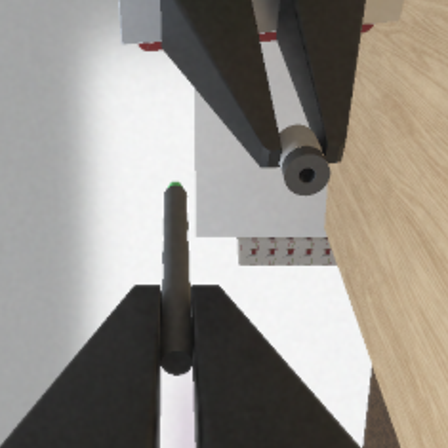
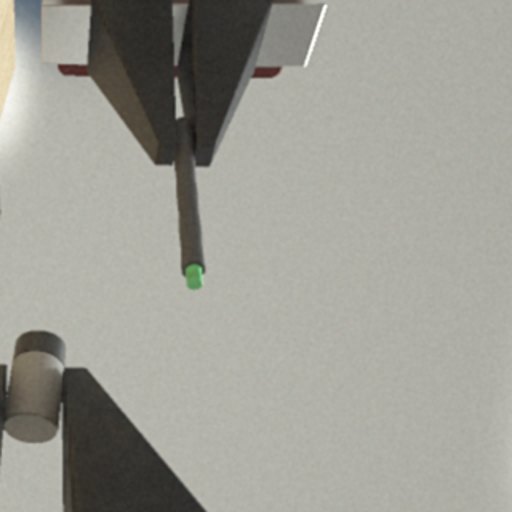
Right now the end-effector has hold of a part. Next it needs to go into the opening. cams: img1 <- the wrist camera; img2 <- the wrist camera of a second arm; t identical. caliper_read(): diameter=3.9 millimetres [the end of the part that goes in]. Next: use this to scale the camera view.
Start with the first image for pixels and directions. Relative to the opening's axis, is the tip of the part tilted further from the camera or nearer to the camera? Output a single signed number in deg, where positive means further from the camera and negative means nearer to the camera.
0
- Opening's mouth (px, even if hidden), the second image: (40, 346)
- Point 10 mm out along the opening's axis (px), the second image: (44, 317)

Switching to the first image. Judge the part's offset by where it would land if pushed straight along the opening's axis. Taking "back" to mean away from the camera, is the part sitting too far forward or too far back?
too far forward
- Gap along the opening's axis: 0.0188 m
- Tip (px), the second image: (194, 284)
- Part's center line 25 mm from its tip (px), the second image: (189, 220)
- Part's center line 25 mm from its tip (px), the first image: (175, 233)
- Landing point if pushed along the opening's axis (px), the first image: (175, 159)
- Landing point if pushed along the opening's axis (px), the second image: (199, 342)
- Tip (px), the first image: (175, 187)
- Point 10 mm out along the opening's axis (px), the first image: (313, 190)
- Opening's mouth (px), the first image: (307, 175)
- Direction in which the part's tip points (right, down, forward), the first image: [0.09, -0.53, 0.84]

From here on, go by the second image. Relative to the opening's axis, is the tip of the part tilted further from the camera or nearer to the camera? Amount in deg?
0 degrees

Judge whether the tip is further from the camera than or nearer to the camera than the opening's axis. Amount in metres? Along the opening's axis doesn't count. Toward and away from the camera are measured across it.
0.0029 m nearer

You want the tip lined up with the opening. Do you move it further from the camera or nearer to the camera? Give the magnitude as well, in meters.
0.0029 m further
